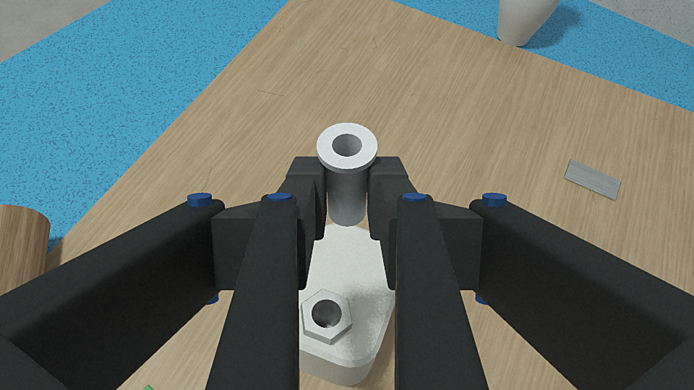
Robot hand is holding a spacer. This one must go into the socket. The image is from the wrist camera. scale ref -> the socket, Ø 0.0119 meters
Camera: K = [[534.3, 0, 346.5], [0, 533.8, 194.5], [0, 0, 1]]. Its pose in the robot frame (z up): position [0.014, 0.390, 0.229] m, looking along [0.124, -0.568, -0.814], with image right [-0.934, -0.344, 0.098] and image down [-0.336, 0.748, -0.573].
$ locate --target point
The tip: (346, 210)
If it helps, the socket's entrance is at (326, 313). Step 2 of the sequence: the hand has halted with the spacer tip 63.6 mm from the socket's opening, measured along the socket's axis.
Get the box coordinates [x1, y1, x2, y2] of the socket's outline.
[311, 299, 341, 328]

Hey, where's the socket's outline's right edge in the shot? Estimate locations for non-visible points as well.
(341, 316)

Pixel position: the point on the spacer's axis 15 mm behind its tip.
(346, 180)

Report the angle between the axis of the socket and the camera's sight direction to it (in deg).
22.8

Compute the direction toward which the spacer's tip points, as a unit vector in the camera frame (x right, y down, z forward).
[0.00, 0.58, 0.81]

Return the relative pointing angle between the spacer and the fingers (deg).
50.8

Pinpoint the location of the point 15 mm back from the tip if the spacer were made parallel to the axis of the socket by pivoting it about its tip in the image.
(352, 180)

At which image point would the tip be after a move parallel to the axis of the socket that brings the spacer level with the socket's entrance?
(331, 298)

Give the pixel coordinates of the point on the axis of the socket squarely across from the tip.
(341, 228)

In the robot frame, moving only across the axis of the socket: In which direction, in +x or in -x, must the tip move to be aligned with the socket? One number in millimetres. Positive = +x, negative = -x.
-0.6

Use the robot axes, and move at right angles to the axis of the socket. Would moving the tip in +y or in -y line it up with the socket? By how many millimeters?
6.6 mm +y

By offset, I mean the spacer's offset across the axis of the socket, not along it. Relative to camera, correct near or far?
Near

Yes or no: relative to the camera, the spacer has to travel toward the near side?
Yes

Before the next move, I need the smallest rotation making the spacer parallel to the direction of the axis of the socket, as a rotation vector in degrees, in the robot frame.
[2, -5, 0]

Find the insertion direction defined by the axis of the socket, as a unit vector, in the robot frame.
[0.00, 0.00, -1.00]

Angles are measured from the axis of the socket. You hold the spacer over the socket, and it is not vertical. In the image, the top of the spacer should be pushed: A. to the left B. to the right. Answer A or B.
B

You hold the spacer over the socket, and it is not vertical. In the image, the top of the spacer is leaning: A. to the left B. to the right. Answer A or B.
A

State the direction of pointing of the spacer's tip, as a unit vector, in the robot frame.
[-0.10, -0.03, -1.00]

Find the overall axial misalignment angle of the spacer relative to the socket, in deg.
5.7
